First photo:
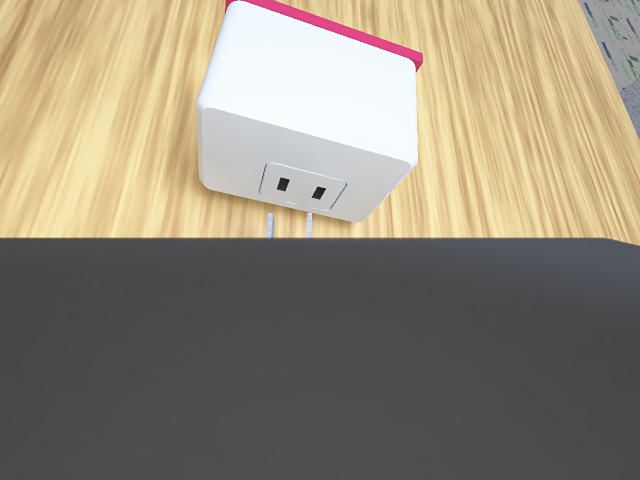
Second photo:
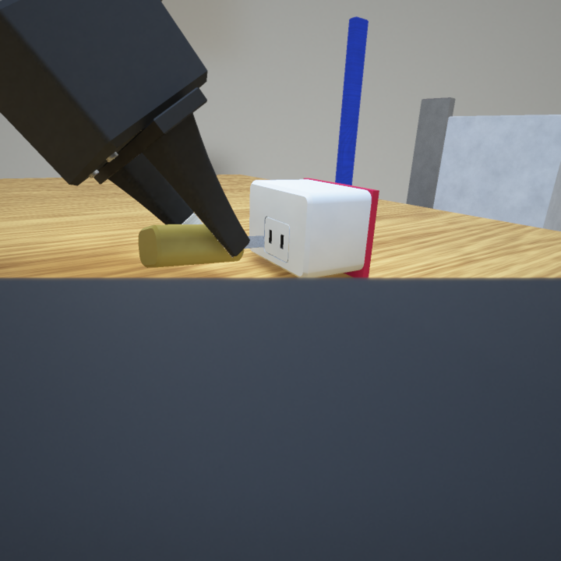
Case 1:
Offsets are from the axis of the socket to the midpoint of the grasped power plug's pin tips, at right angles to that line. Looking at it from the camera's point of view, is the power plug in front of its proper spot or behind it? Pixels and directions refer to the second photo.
behind

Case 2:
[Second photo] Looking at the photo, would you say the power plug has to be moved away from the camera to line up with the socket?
No

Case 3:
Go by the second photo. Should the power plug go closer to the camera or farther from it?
Closer

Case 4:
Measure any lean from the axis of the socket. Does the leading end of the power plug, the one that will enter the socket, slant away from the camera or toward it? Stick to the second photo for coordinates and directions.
away

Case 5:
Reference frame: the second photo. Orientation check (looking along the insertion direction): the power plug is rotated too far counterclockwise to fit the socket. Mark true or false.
True

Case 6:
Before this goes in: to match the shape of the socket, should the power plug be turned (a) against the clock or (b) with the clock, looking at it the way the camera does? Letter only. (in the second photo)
b

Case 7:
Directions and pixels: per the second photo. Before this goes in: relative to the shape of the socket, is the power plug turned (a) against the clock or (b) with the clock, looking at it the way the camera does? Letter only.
a

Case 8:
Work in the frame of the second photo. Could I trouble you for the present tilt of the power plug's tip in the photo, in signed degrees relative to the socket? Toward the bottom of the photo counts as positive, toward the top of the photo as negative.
+3°
